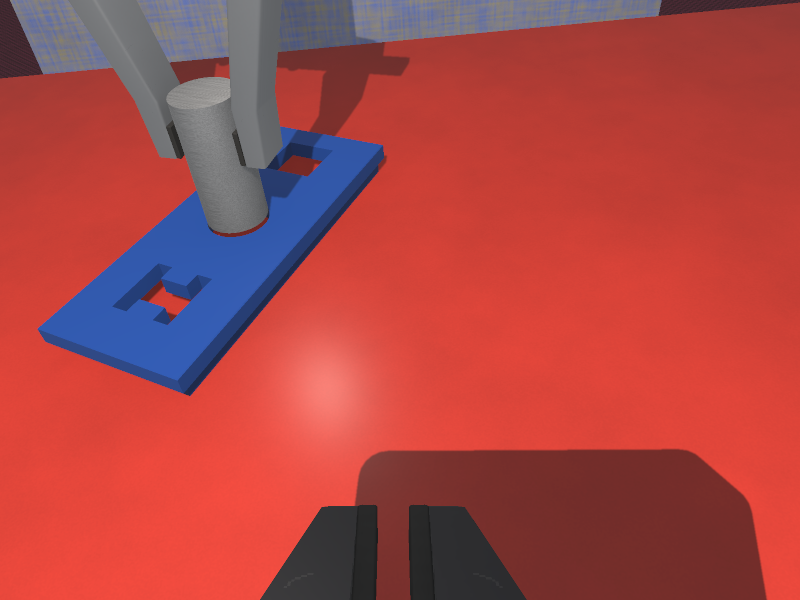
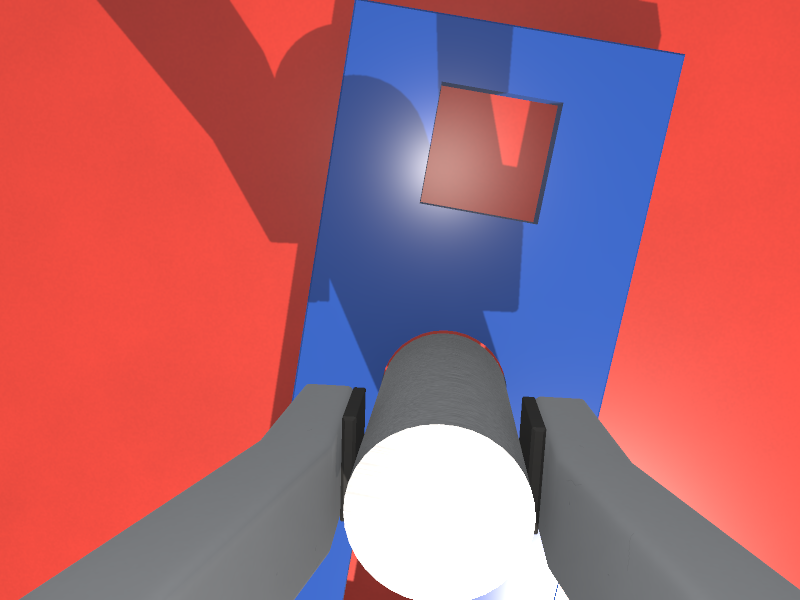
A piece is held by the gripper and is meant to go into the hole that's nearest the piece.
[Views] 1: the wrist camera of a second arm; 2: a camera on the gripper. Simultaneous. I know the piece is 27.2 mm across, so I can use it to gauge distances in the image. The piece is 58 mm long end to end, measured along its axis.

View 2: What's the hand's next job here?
It's lined up and straight, so slide it straight in.
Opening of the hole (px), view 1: (238, 217)
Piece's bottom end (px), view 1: (237, 214)
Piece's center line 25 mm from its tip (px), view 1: (223, 166)
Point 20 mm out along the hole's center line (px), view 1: (228, 179)
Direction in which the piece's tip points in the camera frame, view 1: [0.08, 0.73, 0.68]
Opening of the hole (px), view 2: (443, 391)
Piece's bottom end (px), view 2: (443, 394)
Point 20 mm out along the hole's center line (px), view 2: (443, 422)
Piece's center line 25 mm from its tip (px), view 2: (441, 434)
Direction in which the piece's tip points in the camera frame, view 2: [0.08, -0.17, 0.98]
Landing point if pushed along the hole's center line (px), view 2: (443, 391)
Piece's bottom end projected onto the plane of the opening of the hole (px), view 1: (238, 217)
